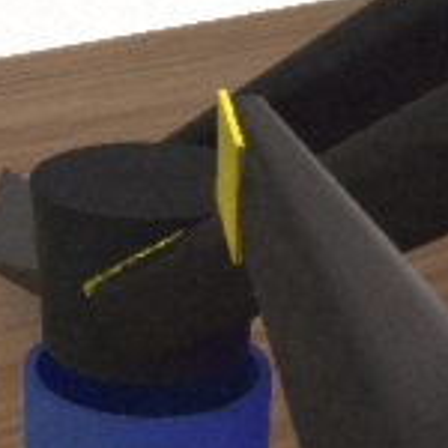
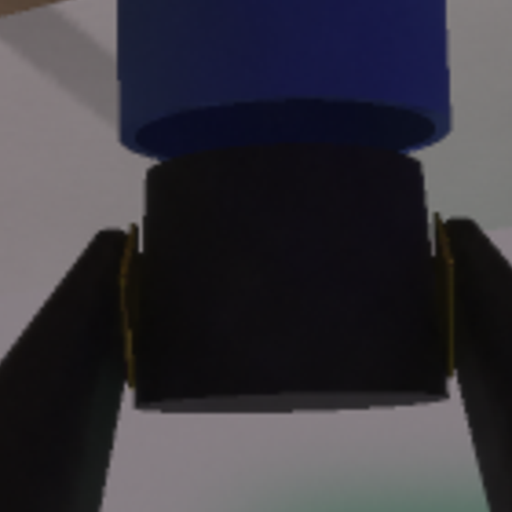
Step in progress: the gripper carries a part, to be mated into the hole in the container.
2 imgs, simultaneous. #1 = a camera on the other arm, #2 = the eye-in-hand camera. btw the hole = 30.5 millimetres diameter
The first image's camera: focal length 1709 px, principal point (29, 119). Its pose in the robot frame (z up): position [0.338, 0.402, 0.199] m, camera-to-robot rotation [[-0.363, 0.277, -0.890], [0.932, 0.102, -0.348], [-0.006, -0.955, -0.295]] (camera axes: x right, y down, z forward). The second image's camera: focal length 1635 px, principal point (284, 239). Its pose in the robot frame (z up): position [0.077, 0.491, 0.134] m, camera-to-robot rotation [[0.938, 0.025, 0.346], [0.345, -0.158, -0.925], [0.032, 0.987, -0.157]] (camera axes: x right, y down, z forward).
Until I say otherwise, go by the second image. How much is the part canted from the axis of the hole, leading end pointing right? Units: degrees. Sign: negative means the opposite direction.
0

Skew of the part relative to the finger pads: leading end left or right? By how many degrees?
0°

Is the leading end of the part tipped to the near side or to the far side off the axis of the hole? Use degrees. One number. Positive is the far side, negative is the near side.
0
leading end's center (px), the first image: (145, 339)
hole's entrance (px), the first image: (147, 366)
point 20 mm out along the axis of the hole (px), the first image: (149, 228)
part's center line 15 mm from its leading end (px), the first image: (147, 236)
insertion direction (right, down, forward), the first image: [0.01, 0.96, 0.30]
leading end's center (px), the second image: (283, 173)
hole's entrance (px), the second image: (285, 136)
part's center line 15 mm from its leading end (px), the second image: (288, 320)
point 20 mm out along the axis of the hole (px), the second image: (291, 332)
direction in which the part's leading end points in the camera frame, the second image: [-0.03, -0.99, 0.16]
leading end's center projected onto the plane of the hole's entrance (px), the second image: (282, 136)
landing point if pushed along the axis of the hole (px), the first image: (145, 365)
